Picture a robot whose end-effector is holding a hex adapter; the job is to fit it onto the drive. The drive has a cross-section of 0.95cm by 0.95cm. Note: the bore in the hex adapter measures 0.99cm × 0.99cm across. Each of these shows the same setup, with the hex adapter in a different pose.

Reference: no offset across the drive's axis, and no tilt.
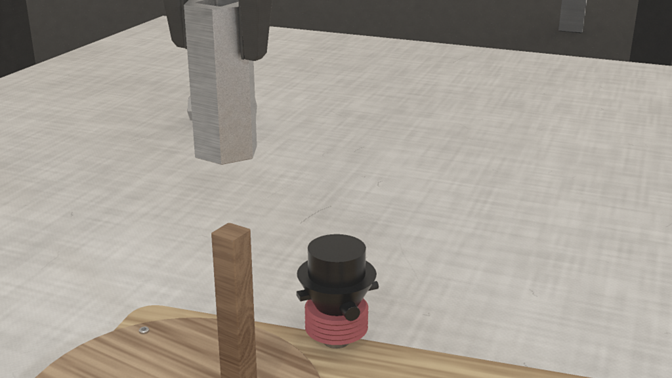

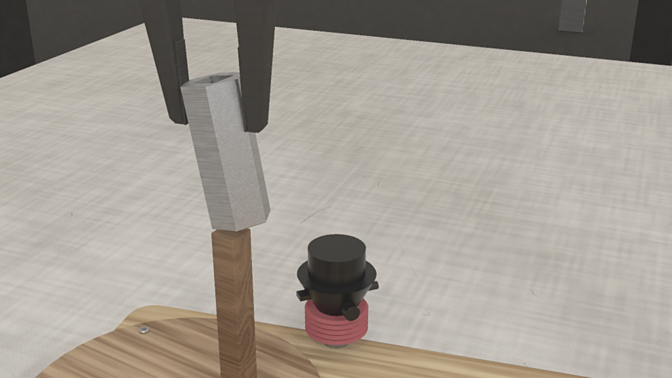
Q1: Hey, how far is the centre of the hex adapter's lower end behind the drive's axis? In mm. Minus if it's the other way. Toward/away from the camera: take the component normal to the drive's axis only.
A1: 0.7
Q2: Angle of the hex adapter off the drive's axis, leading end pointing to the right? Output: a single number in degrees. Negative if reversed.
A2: 8
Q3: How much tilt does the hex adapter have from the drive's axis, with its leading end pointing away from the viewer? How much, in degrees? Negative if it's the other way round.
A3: -7
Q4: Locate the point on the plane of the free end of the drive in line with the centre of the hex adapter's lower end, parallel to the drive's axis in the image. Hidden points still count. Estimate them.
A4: (242, 229)
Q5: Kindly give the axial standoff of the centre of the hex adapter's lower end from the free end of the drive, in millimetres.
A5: 3.5 mm

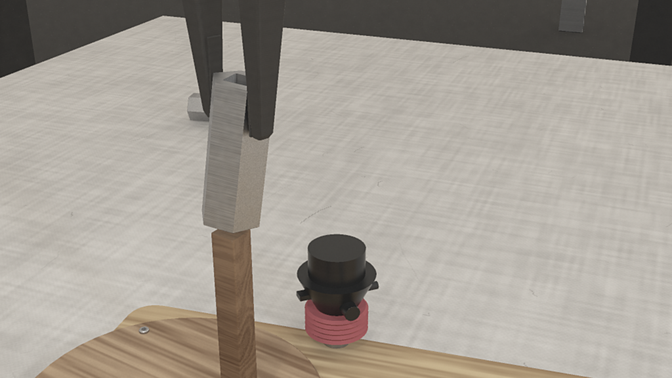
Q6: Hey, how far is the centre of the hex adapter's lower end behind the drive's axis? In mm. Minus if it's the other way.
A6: 0.0
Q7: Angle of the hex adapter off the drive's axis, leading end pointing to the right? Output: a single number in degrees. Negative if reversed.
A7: -8
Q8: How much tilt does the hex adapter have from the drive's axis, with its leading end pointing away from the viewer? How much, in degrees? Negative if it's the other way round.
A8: 0
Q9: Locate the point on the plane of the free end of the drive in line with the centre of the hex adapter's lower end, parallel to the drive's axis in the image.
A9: (230, 231)
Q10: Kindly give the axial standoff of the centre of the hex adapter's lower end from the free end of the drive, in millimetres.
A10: 4.4 mm

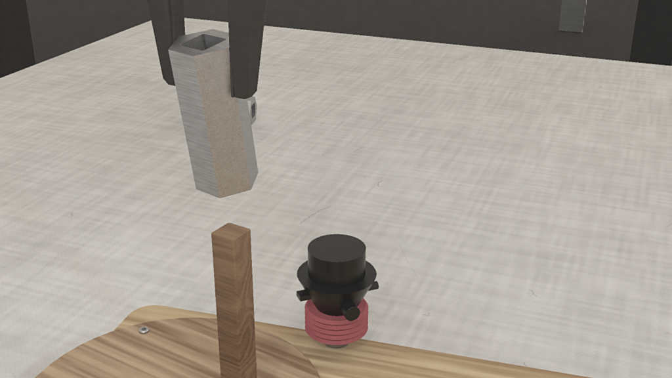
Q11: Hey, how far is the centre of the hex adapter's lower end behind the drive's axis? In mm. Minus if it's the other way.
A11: -0.1
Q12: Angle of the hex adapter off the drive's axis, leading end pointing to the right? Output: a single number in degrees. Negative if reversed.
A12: 6
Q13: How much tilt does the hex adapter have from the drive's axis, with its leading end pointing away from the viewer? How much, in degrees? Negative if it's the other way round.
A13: 6
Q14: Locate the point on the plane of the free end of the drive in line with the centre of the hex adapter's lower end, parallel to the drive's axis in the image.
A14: (230, 231)
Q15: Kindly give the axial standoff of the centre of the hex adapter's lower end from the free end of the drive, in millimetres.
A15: 17.9 mm
